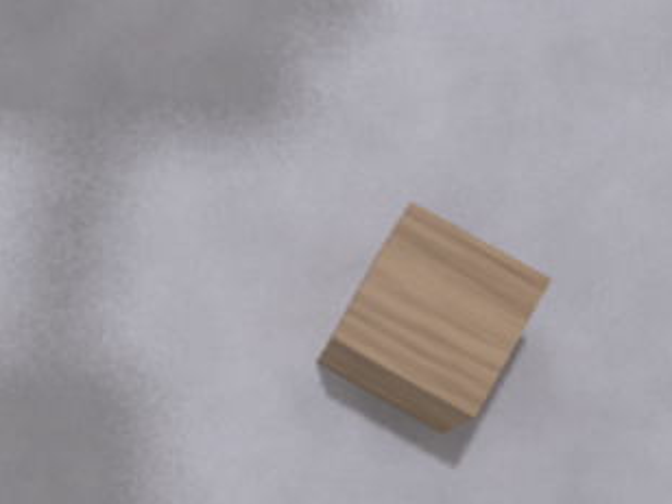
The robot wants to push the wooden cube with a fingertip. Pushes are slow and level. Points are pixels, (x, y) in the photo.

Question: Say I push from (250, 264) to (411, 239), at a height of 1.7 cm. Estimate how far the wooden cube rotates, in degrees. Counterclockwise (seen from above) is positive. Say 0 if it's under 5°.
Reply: -24
